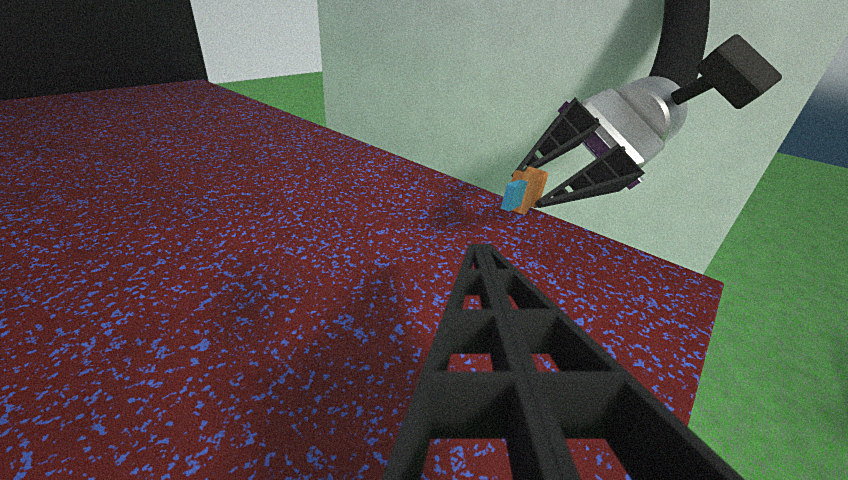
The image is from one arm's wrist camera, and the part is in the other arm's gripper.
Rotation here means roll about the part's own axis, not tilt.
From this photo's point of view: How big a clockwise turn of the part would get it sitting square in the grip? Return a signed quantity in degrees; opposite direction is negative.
+32

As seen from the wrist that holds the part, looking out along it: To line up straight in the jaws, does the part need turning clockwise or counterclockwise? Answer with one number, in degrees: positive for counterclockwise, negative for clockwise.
+32

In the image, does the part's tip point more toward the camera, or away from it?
toward

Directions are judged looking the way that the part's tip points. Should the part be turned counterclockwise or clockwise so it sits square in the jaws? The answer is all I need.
counterclockwise

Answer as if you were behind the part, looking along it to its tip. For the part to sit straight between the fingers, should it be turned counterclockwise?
yes
